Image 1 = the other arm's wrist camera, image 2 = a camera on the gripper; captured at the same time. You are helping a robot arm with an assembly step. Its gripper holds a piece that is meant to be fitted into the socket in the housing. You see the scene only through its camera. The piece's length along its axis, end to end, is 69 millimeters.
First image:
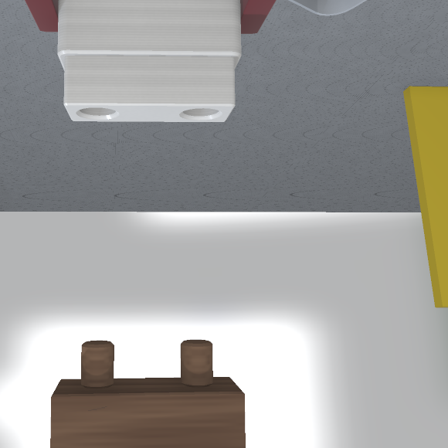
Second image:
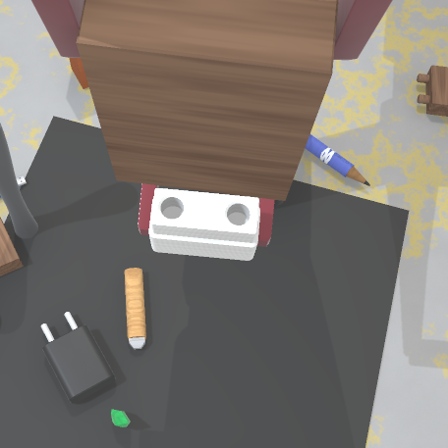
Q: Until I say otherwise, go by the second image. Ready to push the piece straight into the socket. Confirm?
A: Not yet. Shift the piece 0.9 mm right and 10.2 mm farther from the camera. Then push it straight in.
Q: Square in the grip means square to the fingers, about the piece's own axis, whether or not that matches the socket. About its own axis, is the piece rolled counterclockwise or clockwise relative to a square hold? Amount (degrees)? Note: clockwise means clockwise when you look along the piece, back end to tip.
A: clockwise, 7°
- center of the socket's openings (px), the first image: (149, 114)
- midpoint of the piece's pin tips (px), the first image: (147, 341)
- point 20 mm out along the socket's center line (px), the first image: (149, 201)
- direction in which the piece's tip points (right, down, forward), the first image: [0.00, -1.00, 0.10]
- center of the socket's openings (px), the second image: (205, 210)
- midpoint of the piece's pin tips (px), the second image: (203, 178)
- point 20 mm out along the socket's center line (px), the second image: (206, 188)
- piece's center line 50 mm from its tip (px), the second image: (207, 77)
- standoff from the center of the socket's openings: 52.3 mm
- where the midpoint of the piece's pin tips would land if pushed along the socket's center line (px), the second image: (201, 237)
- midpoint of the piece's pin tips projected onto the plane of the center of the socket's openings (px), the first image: (147, 125)
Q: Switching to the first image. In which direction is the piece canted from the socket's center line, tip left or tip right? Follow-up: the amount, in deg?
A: 0°
